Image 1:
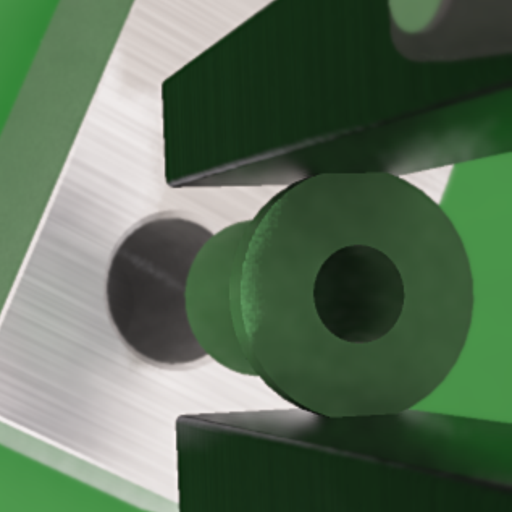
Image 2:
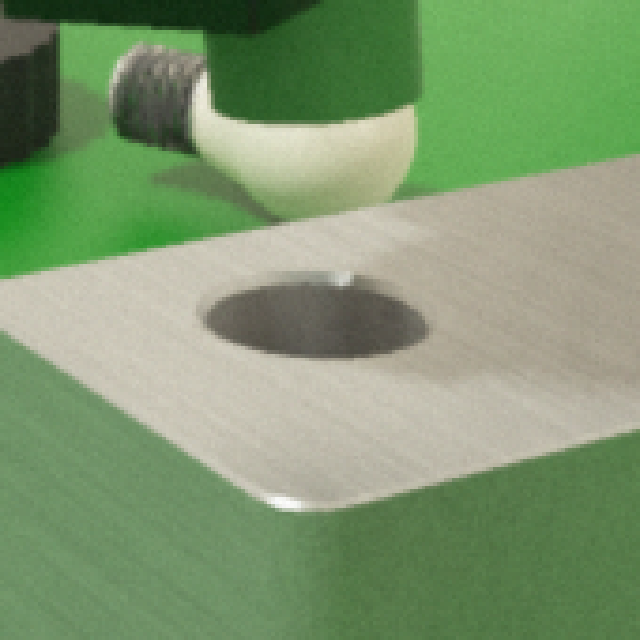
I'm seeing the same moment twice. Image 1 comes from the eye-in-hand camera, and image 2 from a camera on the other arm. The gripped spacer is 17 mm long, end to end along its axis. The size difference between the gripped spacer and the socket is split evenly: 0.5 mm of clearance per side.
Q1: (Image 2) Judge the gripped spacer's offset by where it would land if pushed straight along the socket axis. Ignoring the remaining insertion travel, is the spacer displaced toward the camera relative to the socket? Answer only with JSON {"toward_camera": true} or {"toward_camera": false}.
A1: {"toward_camera": true}
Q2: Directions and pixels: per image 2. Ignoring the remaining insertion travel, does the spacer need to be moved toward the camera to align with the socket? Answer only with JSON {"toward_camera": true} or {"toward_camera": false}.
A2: {"toward_camera": false}
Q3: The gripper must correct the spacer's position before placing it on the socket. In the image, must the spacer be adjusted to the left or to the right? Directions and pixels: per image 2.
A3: To the right
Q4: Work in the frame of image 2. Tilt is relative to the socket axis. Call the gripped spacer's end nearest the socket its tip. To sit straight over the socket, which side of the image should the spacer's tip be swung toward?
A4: Left
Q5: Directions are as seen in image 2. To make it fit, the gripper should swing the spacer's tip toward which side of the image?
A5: Left
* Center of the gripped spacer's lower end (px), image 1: (259, 297)
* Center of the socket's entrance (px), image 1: (177, 290)
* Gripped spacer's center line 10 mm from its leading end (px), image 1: (313, 295)
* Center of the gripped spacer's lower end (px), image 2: (316, 96)
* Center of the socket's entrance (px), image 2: (316, 312)
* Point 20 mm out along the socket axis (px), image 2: (330, 33)
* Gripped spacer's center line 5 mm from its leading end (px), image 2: (311, 23)
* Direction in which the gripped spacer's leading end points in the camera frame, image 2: [0.07, 0.93, 0.37]
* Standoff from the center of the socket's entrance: 16 mm
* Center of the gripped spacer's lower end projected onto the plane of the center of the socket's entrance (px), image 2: (305, 319)
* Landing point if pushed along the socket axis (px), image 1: (177, 304)
